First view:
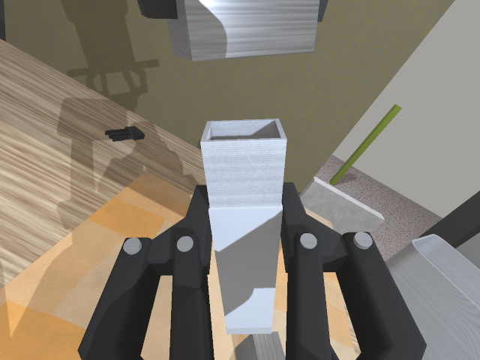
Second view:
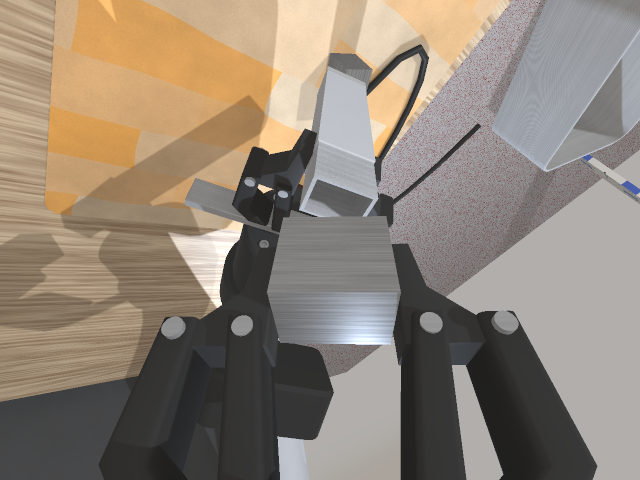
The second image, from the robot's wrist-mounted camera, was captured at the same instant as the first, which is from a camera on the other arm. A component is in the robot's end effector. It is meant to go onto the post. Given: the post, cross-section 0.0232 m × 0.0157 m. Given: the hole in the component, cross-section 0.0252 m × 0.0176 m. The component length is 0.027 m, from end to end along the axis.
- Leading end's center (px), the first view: [238, 54]
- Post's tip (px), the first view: [243, 129]
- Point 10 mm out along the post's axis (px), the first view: [242, 94]
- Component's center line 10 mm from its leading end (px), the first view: [236, 4]
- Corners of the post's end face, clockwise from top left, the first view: [207, 121], [278, 118], [286, 139], [200, 142]
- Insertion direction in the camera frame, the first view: [0.04, 0.82, 0.57]
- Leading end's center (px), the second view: [334, 243]
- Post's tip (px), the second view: [337, 204]
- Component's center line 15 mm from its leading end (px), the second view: [334, 281]
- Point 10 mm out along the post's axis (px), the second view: [337, 223]
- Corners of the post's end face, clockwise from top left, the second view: [314, 175], [378, 198], [357, 229], [299, 210]
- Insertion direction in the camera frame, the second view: [0.06, -0.70, 0.71]
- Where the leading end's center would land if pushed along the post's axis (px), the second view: [336, 204]
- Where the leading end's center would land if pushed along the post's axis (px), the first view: [241, 129]
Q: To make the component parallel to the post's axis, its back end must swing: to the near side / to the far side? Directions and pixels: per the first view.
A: Near side
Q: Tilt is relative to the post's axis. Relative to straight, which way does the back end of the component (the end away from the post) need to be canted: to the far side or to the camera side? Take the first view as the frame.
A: Camera side
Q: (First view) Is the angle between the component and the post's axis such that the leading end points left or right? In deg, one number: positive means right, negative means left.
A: 0
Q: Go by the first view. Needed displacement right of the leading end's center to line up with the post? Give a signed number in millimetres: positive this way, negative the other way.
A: 0.5
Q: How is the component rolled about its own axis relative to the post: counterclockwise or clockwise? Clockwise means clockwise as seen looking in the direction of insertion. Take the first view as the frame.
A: Counterclockwise
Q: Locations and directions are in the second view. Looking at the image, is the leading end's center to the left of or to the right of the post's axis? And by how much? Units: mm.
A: 0.5 mm left
